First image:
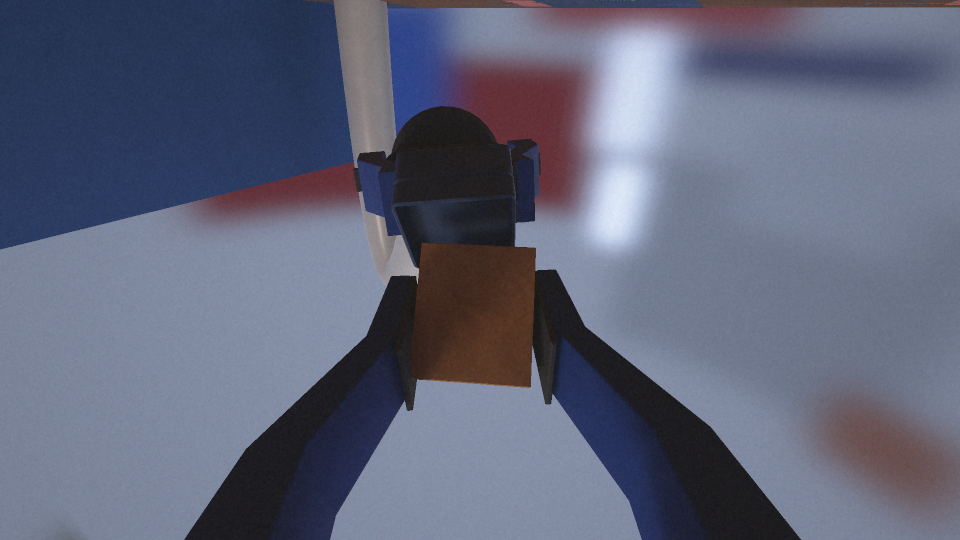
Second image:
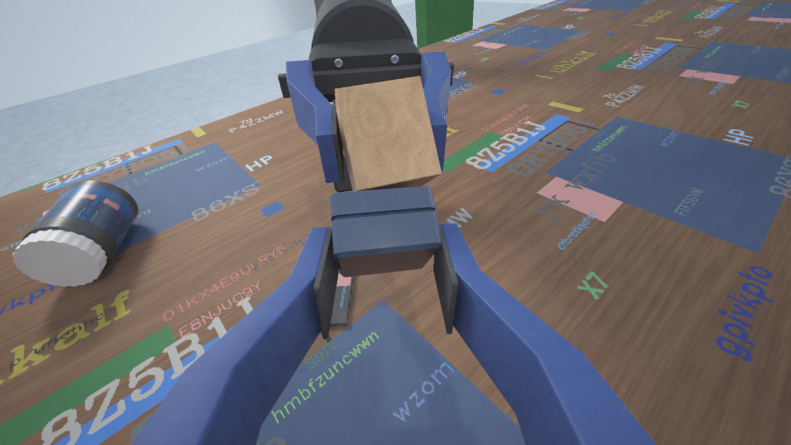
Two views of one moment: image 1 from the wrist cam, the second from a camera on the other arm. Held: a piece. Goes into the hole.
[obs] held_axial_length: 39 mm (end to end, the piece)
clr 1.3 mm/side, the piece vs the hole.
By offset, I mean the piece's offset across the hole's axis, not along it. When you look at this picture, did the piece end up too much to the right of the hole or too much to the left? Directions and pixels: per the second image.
right

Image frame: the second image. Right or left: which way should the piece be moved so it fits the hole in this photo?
left

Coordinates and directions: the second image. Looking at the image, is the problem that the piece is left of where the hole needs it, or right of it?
It's right of it.

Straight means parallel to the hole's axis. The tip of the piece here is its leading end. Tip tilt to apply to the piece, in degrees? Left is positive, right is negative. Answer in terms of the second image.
+5°

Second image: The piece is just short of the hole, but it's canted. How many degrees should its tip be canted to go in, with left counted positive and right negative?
+5°

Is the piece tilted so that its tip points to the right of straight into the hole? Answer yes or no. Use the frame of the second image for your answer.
yes

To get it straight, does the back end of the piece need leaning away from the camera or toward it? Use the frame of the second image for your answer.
Away from the camera

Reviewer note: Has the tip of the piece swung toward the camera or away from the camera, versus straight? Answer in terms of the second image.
The tip has swung 19° away from the camera.
